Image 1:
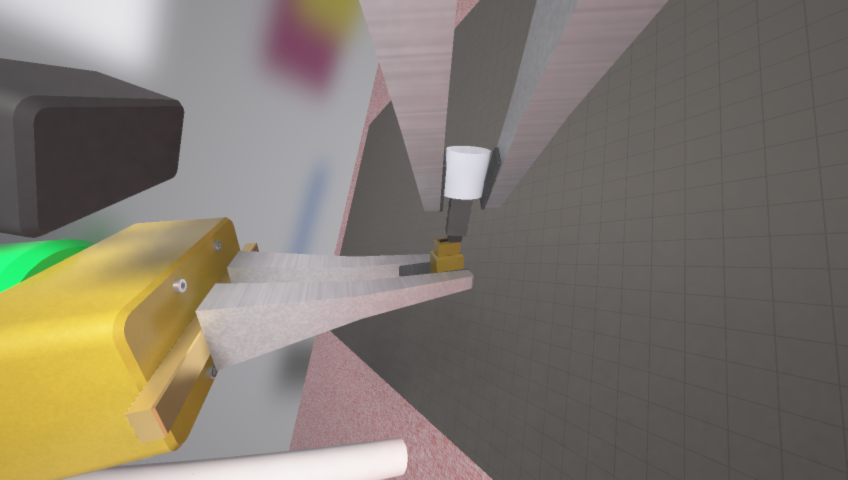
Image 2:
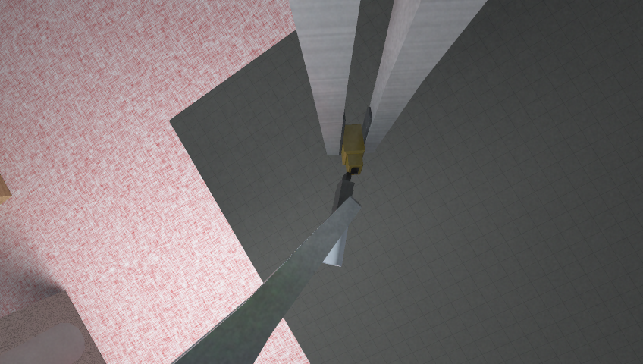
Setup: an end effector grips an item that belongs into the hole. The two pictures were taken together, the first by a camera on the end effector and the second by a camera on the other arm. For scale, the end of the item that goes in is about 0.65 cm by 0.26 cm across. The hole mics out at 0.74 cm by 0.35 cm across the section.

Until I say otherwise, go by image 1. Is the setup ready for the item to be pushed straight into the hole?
No. Swing the item's rear end 5.9° left and 13.8° to the far side, pivoting on its tip. Turn it 15.9° counterclockwise, as seen from its rear end. Move the item 4 mm left and 3 mm to the far side. Then push it straight in.
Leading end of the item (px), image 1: [454, 241]
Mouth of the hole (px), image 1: [446, 240]
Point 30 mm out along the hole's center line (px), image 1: [447, 178]
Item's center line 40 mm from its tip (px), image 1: [467, 160]
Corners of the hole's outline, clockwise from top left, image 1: [438, 239], [452, 237], [455, 240], [440, 242]
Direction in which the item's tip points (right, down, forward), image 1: [-0.06, 0.80, 0.60]
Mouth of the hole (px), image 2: [354, 170]
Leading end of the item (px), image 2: [347, 174]
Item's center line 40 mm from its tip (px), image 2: [332, 254]
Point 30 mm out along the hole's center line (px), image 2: [362, 230]
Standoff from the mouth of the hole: 1 mm
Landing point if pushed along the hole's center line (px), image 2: [347, 173]
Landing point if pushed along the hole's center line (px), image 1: [454, 242]
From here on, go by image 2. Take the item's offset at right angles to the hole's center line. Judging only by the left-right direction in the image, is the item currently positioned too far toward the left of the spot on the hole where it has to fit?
Yes
